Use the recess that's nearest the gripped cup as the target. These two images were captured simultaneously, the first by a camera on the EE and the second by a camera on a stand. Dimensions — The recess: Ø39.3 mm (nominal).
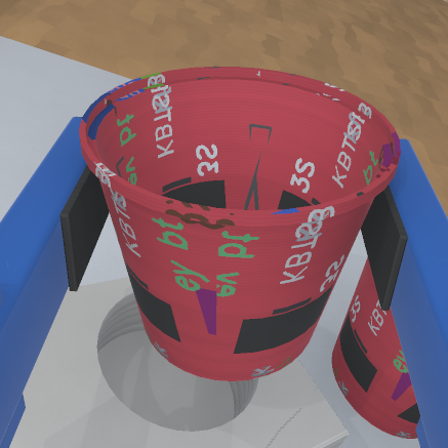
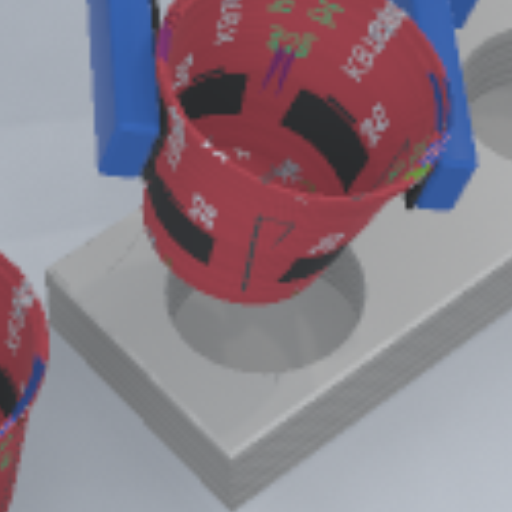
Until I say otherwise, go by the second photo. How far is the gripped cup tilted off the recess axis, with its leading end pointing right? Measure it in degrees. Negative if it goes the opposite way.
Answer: -17
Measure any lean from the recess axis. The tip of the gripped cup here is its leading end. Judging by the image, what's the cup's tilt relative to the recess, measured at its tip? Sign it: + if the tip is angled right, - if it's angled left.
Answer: -17°
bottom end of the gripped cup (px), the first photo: [229, 308]
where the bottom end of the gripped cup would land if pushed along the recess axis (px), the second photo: [237, 284]
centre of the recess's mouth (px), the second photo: [265, 289]
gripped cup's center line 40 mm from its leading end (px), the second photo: [298, 93]
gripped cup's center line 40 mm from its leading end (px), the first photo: [240, 147]
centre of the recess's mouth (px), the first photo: [181, 350]
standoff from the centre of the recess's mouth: 1.92 cm
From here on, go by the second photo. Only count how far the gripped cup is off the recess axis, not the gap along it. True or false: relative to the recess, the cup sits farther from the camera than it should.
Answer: True
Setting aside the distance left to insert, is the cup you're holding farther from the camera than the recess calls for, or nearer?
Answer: Farther
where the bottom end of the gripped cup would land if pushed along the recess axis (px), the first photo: [202, 362]
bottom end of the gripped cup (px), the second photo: [236, 223]
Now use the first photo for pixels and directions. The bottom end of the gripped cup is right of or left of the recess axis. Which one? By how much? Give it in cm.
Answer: right, 0.56 cm
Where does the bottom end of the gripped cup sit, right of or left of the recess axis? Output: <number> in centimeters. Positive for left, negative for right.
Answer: -0.56
